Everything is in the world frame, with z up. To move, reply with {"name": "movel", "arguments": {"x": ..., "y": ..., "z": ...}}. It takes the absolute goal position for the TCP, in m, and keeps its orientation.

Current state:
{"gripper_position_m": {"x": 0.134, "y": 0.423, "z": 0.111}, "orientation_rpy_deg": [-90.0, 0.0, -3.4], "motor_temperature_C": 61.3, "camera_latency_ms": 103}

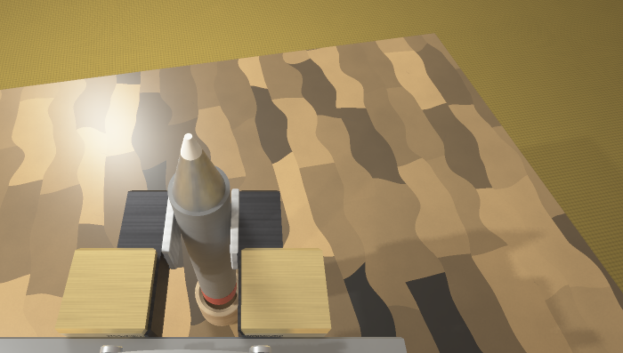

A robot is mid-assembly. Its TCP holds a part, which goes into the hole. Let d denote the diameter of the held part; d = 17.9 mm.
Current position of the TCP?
{"x": 0.134, "y": 0.423, "z": 0.111}

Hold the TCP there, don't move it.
{"name": "movel", "arguments": {"x": 0.134, "y": 0.423, "z": 0.111}}
